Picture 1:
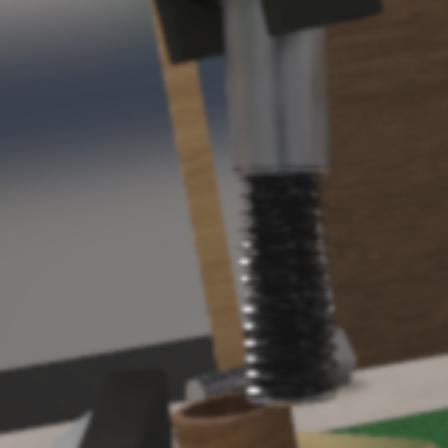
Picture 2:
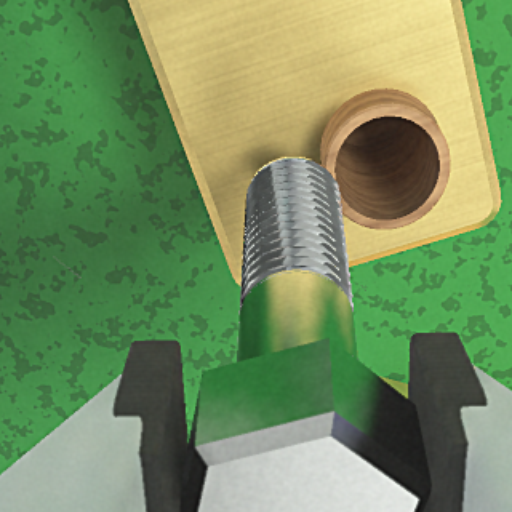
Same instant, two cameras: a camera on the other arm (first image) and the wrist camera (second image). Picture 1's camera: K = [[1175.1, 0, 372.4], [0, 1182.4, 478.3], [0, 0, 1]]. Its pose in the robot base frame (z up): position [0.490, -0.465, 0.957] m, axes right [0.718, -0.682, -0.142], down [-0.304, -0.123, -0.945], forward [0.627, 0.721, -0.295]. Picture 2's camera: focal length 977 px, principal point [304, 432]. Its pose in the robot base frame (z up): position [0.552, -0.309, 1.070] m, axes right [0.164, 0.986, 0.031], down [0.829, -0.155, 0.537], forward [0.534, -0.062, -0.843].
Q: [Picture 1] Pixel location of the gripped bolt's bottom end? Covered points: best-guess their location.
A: [293, 397]
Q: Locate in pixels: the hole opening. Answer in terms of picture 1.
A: [230, 404]
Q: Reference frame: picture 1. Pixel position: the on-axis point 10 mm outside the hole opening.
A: [219, 348]
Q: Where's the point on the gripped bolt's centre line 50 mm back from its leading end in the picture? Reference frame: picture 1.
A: [276, 77]
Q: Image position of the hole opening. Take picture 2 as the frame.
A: [387, 169]
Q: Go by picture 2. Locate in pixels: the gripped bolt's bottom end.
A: [293, 199]
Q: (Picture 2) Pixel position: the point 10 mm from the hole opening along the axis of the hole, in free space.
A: [393, 189]
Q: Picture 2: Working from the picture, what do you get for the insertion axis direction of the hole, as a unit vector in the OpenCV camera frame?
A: [-0.03, -0.54, 0.84]
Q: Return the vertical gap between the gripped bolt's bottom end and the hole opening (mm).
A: 2.0 mm
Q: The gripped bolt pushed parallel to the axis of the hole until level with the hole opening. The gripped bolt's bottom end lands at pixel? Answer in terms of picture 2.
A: [293, 195]
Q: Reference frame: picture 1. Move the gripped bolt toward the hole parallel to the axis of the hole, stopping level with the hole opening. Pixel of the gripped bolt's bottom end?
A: [295, 409]
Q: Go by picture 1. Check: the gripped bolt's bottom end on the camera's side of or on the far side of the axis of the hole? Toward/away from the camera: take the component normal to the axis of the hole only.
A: camera's side
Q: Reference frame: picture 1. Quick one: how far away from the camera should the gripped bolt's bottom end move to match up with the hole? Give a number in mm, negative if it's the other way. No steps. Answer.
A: 12.0
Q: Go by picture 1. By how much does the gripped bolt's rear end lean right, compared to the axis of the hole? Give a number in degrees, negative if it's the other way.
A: 7
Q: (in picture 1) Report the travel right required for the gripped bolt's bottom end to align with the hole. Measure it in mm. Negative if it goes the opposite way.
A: -10.7
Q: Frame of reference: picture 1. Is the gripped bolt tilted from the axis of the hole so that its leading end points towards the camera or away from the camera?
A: towards
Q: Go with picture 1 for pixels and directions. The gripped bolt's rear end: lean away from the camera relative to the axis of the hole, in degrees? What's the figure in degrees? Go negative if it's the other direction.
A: 3
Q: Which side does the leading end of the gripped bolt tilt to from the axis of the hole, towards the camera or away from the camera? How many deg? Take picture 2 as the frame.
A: towards, 7°
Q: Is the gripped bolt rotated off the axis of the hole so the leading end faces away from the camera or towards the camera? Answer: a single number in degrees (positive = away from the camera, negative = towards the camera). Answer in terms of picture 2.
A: -7
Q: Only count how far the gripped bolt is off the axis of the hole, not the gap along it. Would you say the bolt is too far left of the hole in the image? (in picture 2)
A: Yes
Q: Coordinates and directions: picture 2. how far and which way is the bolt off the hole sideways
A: 16.0 mm left
